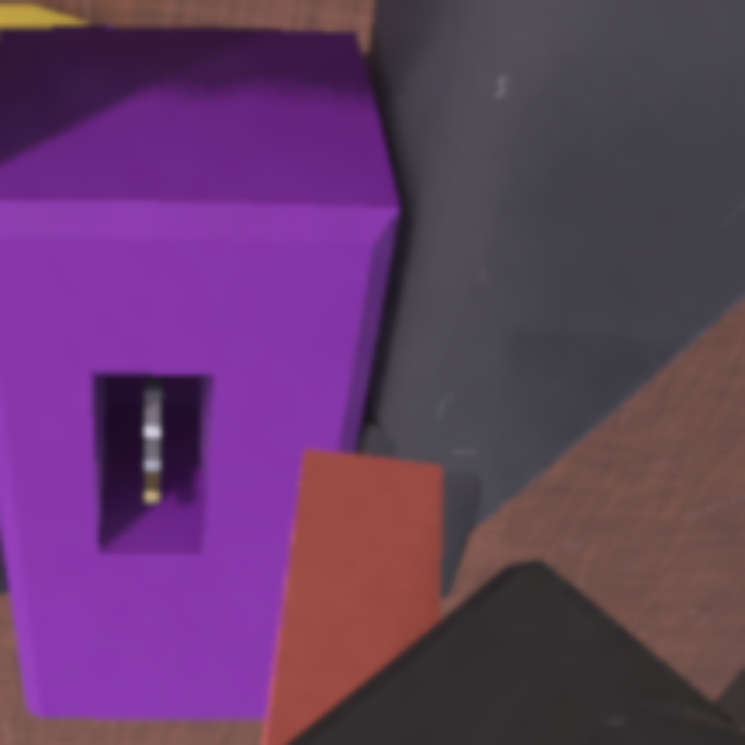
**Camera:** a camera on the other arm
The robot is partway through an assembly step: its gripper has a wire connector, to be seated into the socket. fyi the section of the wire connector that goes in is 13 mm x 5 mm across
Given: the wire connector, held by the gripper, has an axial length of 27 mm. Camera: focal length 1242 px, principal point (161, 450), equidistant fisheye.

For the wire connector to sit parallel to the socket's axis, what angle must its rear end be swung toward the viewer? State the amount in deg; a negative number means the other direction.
-6.5
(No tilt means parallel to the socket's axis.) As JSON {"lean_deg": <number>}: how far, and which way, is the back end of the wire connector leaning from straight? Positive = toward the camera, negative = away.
{"lean_deg": 6.5}
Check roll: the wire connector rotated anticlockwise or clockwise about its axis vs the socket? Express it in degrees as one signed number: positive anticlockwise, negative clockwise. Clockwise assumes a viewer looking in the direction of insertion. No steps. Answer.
0.0
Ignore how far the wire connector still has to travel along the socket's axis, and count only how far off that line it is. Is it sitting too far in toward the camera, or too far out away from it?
Too far in toward the camera
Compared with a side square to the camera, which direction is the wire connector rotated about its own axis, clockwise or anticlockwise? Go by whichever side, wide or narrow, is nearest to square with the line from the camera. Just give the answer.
Clockwise
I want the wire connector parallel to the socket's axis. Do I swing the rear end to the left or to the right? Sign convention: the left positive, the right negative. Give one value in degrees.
-8.6
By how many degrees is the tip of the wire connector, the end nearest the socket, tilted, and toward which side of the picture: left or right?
8.6° to the right
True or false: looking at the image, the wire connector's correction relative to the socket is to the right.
False
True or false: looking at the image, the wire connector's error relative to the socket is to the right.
True
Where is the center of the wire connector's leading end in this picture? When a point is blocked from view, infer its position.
(349, 571)
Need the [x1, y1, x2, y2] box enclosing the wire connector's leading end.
[272, 442, 440, 677]
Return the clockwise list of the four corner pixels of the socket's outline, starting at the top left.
(90, 372), (215, 374), (203, 555), (98, 553)
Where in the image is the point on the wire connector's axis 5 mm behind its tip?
(341, 671)
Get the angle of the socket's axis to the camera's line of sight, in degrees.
49.5
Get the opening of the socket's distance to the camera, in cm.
6.1 cm
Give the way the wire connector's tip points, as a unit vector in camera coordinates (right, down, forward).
[0.16, -0.67, 0.73]
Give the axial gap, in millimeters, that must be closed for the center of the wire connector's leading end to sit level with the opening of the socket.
11 mm
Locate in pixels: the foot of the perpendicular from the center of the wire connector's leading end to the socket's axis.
(149, 662)
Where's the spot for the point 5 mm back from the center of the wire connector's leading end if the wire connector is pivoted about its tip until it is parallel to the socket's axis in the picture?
(360, 679)
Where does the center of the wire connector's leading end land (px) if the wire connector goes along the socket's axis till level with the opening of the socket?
(326, 375)
